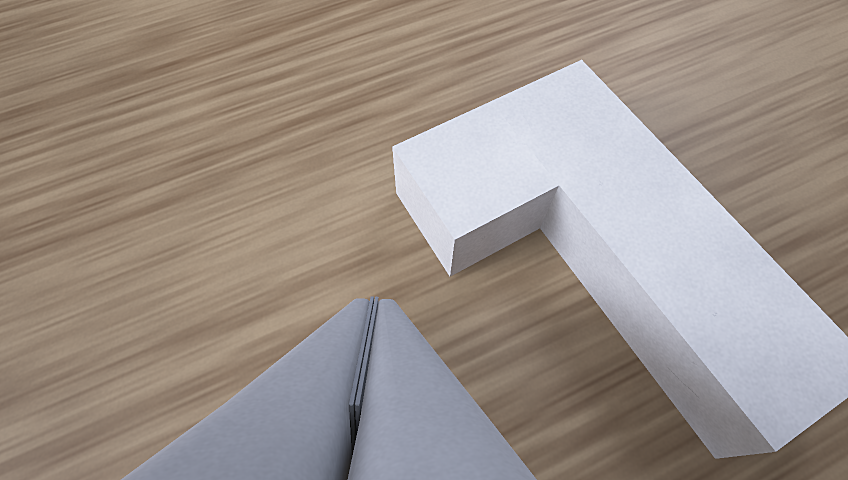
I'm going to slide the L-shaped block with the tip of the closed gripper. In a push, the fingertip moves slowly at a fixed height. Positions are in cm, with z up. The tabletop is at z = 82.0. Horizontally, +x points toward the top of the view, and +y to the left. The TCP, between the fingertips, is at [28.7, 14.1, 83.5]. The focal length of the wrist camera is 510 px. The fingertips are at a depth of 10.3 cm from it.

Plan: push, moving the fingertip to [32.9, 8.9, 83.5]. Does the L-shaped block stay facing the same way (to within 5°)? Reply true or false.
false

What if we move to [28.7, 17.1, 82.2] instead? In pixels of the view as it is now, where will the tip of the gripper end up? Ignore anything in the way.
[245, 343]

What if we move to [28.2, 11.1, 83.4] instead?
[525, 356]
